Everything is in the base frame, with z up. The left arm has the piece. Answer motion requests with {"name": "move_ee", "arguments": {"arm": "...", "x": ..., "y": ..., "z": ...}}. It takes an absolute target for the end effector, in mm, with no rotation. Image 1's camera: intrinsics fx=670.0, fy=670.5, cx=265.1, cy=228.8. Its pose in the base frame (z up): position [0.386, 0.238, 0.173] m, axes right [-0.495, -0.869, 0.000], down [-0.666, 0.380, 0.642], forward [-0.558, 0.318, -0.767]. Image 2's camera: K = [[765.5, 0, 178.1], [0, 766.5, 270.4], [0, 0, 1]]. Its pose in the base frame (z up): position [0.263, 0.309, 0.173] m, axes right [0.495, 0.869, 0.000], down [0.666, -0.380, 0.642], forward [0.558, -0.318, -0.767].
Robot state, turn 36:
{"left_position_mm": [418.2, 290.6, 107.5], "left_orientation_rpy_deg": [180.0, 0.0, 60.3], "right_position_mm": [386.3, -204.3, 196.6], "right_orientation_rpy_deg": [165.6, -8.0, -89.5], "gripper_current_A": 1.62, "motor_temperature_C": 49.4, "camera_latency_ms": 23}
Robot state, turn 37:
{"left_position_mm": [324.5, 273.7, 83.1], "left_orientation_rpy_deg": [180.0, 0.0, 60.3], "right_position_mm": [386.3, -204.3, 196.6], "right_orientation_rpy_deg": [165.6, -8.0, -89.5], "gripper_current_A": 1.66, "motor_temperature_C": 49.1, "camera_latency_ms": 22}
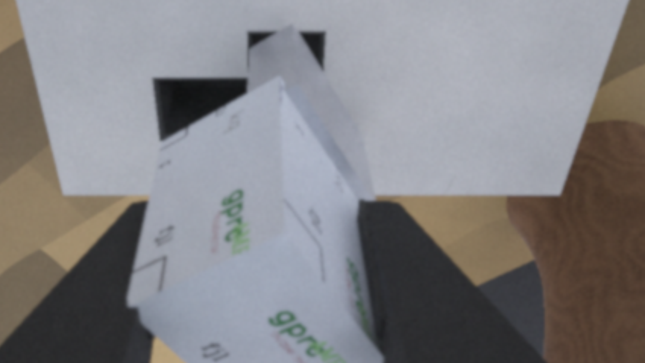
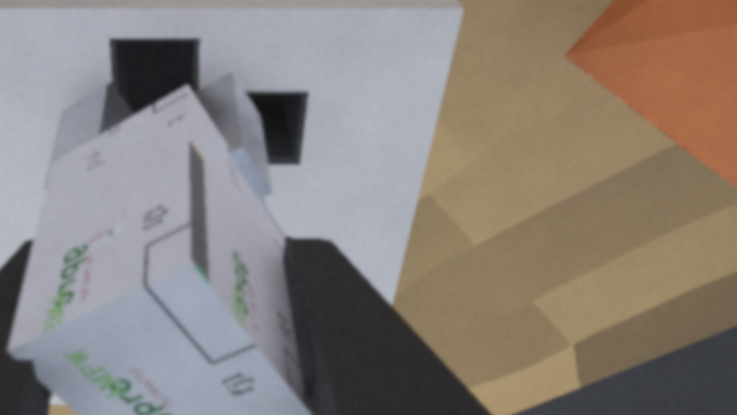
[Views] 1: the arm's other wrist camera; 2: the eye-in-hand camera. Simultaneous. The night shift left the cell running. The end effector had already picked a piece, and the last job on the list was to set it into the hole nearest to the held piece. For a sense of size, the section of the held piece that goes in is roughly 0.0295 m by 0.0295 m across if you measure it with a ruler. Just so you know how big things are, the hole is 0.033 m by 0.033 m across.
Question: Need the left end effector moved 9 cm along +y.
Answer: {"name": "move_ee", "arguments": {"arm": "left", "x": 324.5, "y": 363.7, "z": 83.1}}
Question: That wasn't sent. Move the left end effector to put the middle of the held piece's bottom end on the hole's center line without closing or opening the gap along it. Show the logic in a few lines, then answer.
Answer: Now at [324.5, 273.7, 83.1]
Move by [3.3, 5.3, 0.0]
x: 324.5 + 3.3 = 327.8
y: 273.7 + 5.3 = 279.0
z: 83.1 + 0.0 = 83.1
So: {"name": "move_ee", "arguments": {"arm": "left", "x": 327.8, "y": 279.0, "z": 83.1}}
